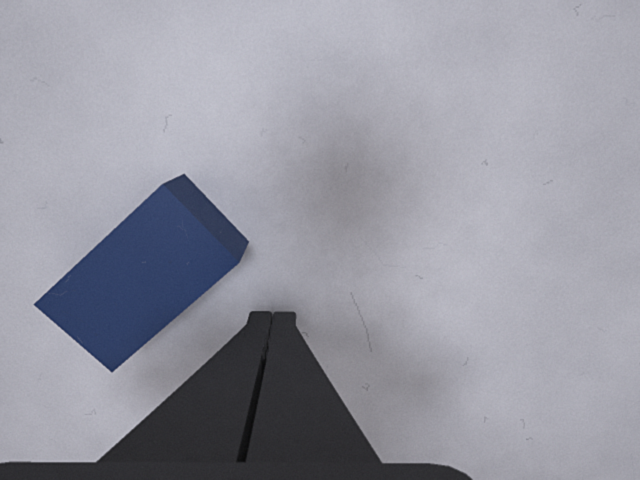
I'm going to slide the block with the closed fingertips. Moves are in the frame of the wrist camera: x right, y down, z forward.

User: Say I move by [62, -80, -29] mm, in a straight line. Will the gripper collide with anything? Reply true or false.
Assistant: false
